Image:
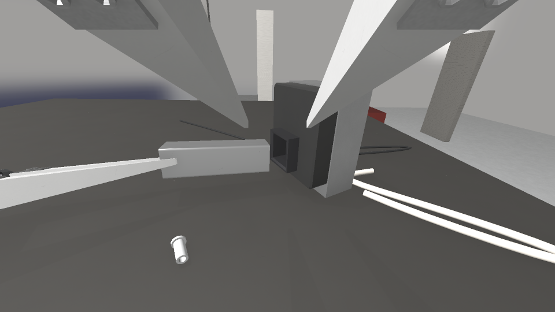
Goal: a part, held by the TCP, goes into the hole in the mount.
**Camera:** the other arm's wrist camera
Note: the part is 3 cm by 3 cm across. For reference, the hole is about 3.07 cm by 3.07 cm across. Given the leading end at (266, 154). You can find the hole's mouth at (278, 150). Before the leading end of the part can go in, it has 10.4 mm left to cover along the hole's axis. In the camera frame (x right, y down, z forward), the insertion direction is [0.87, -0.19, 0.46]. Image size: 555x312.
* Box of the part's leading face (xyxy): [264, 138, 269, 172]
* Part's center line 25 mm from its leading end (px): (244, 155)
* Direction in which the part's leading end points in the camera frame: [0.97, -0.05, 0.25]
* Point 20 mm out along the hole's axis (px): (261, 153)
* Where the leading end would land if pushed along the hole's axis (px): (274, 153)
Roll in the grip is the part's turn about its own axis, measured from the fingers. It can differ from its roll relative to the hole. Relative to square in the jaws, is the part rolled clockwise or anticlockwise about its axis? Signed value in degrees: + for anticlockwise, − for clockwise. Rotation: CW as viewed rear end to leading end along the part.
-14
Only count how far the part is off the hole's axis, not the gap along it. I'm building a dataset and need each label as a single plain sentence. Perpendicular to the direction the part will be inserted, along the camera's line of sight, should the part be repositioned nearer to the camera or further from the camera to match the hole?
It should be repositioned nearer to the camera.
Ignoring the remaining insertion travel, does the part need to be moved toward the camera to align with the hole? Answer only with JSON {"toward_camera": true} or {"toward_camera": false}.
{"toward_camera": true}
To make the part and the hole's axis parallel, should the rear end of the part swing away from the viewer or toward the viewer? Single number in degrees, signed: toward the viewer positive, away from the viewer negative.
13
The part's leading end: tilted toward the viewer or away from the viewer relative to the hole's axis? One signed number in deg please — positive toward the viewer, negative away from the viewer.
13
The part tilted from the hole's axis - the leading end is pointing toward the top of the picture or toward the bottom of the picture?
Down
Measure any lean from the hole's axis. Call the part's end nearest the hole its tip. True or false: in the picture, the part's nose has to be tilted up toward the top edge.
True
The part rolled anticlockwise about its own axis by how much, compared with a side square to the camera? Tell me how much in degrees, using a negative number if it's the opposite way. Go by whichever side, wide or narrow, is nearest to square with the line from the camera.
-18
